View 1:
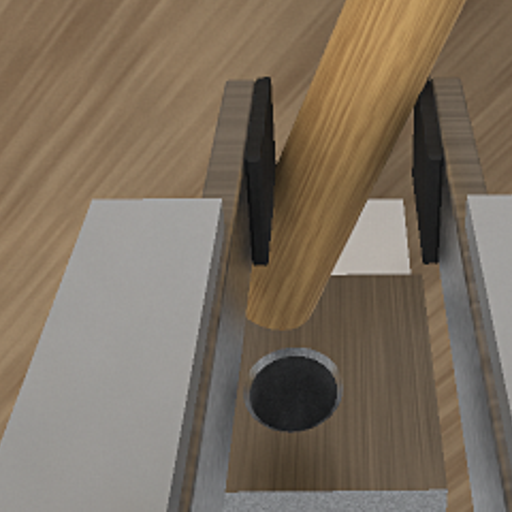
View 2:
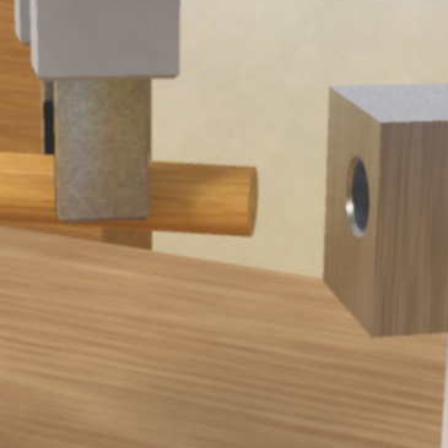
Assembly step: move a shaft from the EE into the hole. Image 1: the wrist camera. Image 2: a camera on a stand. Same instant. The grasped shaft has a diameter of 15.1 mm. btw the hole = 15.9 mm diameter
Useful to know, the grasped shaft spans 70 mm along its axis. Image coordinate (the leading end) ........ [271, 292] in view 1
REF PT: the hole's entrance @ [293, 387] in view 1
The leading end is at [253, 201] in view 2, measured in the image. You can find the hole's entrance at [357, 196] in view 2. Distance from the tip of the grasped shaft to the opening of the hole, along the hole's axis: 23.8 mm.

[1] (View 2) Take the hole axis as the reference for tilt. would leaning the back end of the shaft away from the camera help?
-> no
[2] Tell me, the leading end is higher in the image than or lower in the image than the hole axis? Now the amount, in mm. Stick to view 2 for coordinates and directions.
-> lower, 0.2 mm
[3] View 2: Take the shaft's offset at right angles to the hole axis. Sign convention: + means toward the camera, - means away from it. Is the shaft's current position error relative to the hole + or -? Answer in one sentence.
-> The error is +.
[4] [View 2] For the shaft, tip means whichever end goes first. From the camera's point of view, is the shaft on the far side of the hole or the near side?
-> The near side
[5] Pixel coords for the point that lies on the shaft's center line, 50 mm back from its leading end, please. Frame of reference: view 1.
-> [381, 51]
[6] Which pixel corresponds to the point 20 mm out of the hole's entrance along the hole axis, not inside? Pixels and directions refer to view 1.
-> [288, 306]
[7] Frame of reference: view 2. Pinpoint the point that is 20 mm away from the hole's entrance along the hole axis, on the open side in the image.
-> [267, 200]
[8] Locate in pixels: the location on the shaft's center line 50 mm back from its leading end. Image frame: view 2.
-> [23, 188]
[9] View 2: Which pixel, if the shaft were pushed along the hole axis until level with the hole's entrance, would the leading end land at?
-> [360, 197]
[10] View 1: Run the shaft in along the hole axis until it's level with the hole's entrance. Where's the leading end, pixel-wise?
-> [277, 390]
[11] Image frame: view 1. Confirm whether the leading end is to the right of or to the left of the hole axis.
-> left
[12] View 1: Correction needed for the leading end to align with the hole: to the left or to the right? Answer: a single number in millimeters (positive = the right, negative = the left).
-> 2.8
